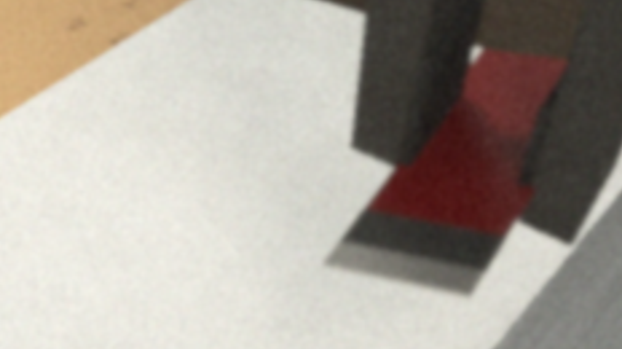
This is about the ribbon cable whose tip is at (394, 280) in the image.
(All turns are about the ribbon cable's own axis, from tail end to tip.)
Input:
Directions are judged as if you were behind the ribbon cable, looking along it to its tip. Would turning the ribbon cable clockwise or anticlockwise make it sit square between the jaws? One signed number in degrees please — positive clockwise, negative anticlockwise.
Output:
-18
